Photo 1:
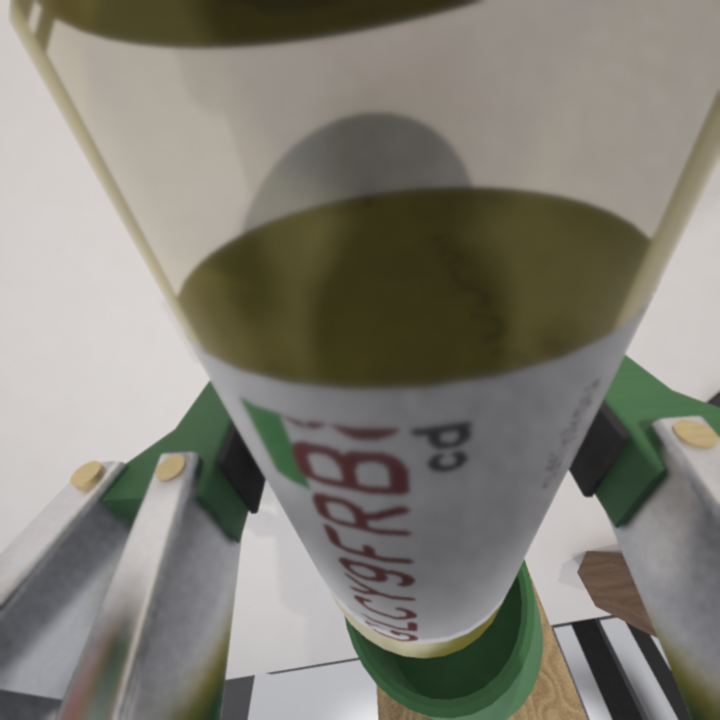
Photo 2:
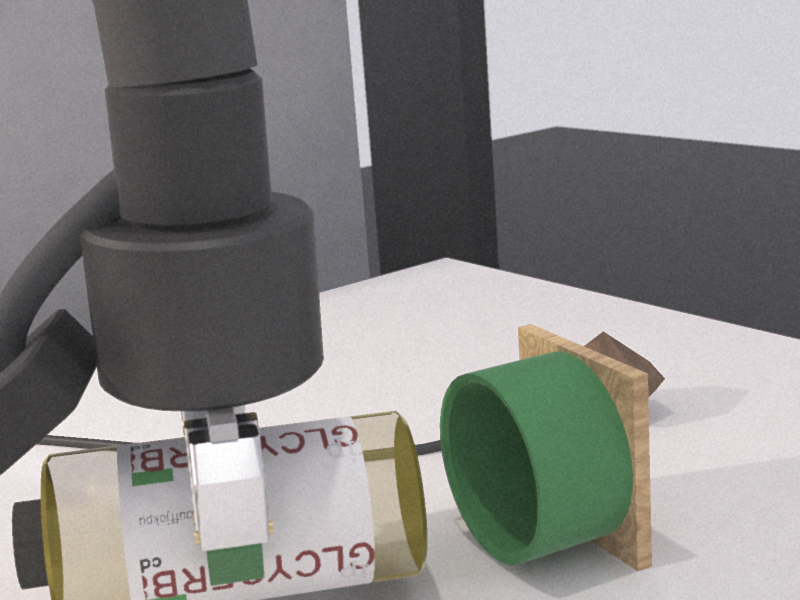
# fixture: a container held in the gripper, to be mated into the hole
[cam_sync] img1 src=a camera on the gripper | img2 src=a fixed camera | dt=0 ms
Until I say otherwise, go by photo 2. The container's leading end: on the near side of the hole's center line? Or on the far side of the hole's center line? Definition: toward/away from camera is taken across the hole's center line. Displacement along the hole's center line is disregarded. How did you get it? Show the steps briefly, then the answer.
Photo 2: leading end at (409, 491), hole at (487, 469)
Photo 1: leading end at (409, 537), hole at (427, 575)
Let g be the gap along the axis, d the offset away from photo 2's camera, and s the offset downward in photo 2
s ≈ 0.1 mm
In photo 2 it looks 31.0 mm out along the axis: 0.89 g + 0.45 d = 31.0
In photo 1 it looks 3.4 mm across the axis (right is positive): 1.0 d + 0.09 s = 3.4
Solving: g = 33.1 mm, d = 3.4 mm
So: far side
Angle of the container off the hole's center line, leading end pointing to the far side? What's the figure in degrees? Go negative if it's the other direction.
-13
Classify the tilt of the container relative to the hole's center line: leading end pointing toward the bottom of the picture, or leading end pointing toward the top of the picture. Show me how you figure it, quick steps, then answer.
Leading end at (409, 491)
50 mm back along its center line: (281, 509)
If it were straight, that would be at (290, 526)
The difference has a component of 18.9 px toward the top of the picture
At about 2.7 px/mm, that's 18.9 / 2.7 = 7.0 mm
Its back end leans asin(7.0 / 50) = 8° that way, so its leading end points toward the bottom of the picture
So: down
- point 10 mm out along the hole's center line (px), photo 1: (420, 567)
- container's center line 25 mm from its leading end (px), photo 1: (407, 502)
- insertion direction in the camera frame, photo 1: [0.40, 0.74, 0.55]
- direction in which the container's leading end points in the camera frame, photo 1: [0.14, 0.78, 0.61]
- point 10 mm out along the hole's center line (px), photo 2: (465, 475)
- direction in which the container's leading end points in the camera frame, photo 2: [0.98, -0.11, 0.18]
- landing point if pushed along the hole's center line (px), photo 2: (483, 470)
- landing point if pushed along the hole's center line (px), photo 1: (433, 569)
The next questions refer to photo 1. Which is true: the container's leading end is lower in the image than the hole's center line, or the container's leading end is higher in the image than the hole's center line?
higher
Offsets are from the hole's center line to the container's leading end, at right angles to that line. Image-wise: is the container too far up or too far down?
Too far up
